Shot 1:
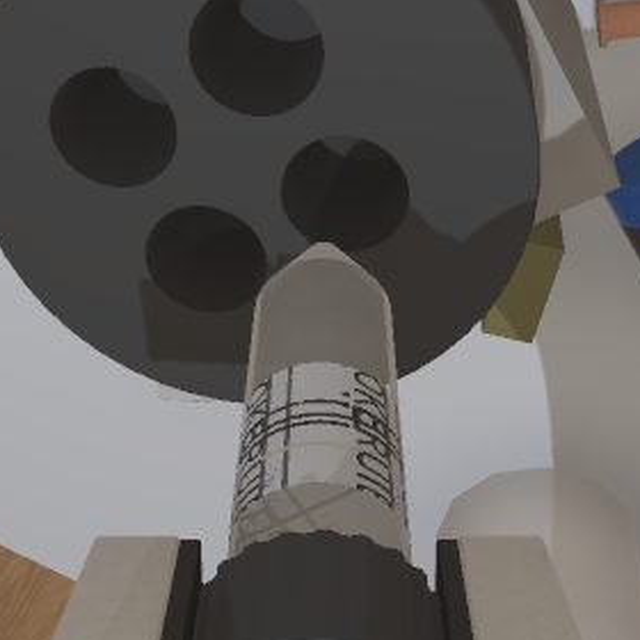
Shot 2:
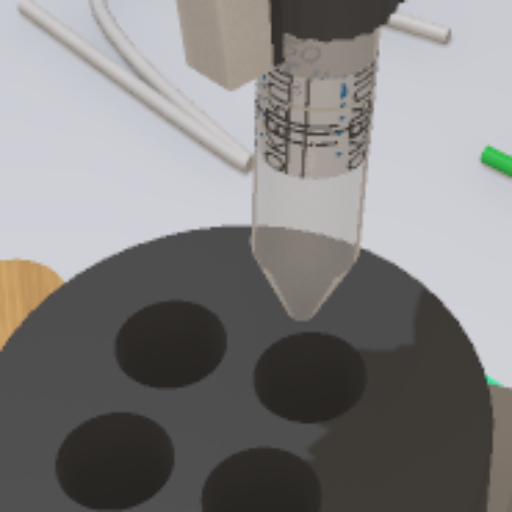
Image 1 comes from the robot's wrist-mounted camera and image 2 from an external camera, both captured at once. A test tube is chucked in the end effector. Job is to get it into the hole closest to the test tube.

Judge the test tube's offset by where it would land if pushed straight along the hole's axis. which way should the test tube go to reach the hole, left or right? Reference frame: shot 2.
right

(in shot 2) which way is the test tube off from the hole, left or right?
left

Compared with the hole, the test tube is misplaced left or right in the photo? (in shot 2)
Left

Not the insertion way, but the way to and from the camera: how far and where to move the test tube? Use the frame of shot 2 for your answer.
0.7 mm farther from the camera

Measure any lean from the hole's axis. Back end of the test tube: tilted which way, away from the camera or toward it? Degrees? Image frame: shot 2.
Away from the camera, 4°

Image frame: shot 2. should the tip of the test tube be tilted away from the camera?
yes

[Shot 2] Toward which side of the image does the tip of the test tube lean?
Left
